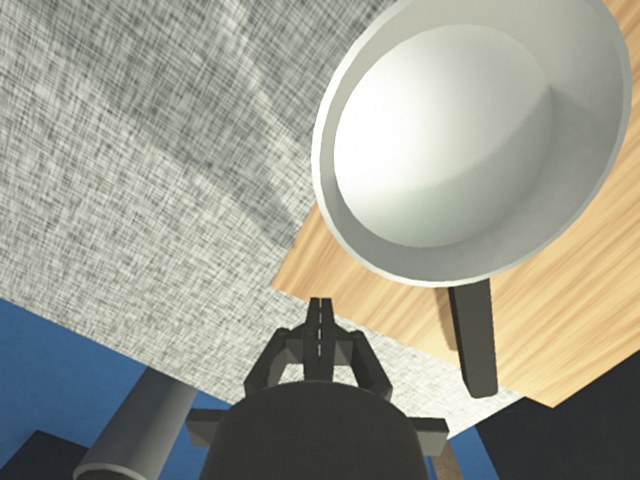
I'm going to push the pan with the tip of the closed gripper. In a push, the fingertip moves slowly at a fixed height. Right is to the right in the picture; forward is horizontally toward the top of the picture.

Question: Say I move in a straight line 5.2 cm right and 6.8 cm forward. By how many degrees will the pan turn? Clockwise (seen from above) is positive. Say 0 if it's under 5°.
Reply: 0
